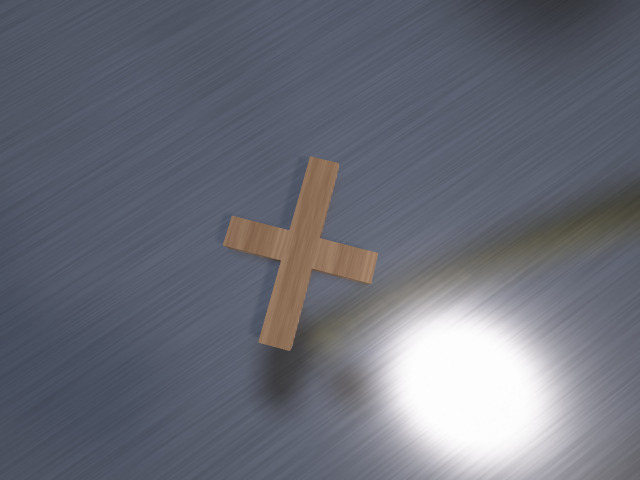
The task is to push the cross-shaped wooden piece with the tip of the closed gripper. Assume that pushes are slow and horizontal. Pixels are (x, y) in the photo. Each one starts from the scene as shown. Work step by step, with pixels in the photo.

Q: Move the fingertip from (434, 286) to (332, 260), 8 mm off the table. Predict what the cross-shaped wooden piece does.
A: Center of mass: (301, 250)
Looking along the push, its line passes 1 mm left of the center of mass.
That leaves almost no lever to turn it.
Answer: It slides along with almost no turn.

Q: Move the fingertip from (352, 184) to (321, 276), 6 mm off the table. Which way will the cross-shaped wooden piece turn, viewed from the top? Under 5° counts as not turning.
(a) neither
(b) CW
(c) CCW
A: Center of mass: (301, 250)
Looking along the push, its line passes 14 mm left of the center of mass.
Pushing on the left turns it clockwise.
Answer: b

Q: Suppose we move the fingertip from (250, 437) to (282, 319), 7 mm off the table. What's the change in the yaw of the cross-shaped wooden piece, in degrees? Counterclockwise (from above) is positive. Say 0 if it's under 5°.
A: Center of mass: (301, 250)
The line of the push goes through the center of mass.
That leaves almost no lever to turn it.
Answer: 0

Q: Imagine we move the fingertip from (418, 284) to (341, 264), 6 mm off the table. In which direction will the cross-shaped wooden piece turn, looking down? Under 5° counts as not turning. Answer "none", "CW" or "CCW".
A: Center of mass: (301, 250)
Looking along the push, its line passes 1 mm left of the center of mass.
That leaves almost no lever to turn it.
Answer: none

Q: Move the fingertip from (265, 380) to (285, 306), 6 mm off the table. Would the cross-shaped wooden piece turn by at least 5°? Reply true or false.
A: Center of mass: (301, 250)
The line of the push goes through the center of mass.
That leaves almost no lever to turn it.
Answer: false

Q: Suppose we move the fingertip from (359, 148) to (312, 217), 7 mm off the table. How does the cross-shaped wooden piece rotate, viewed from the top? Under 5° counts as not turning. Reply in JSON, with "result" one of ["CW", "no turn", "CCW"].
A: Center of mass: (301, 250)
Looking along the push, its line passes 5 mm right of the center of mass.
Pushing on the right turns it counterclockwise.
Answer: {"result": "CCW"}

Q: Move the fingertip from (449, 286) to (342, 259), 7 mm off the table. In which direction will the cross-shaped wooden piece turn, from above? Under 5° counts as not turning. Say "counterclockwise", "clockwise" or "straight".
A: Center of mass: (301, 250)
Looking along the push, its line passes 1 mm right of the center of mass.
That leaves almost no lever to turn it.
Answer: straight

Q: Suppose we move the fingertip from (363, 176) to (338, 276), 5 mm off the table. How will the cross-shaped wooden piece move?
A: Center of mass: (301, 250)
Looking along the push, its line passes 21 mm left of the center of mass.
Pushing on the left turns it clockwise.
Answer: It slides, and turns clockwise by about 30° (seen from above).
